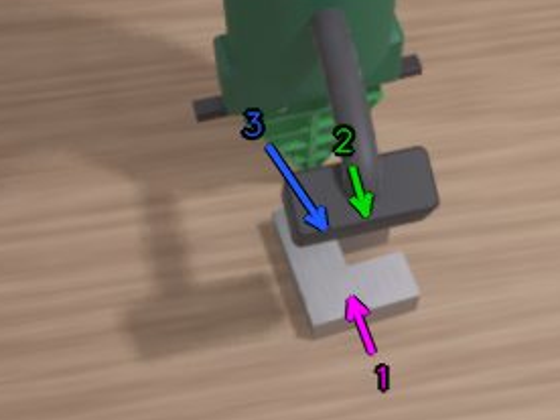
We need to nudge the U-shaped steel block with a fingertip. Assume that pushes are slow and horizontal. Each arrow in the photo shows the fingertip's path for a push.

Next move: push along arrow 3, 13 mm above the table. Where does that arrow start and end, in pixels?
From [269, 147] to [323, 227]

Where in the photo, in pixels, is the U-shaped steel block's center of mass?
[340, 261]

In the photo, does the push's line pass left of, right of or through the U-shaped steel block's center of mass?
Through it

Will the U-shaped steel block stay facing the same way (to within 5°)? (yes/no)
yes
